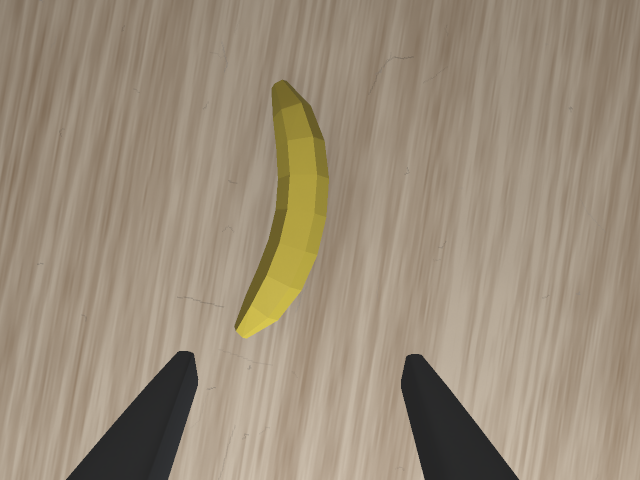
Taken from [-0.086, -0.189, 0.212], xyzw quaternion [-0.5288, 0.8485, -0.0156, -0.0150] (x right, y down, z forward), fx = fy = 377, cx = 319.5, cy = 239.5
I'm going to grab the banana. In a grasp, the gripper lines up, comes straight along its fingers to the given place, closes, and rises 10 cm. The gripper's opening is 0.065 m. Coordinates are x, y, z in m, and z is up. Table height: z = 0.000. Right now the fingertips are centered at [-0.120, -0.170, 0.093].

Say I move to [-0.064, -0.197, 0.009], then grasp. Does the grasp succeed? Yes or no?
Yes
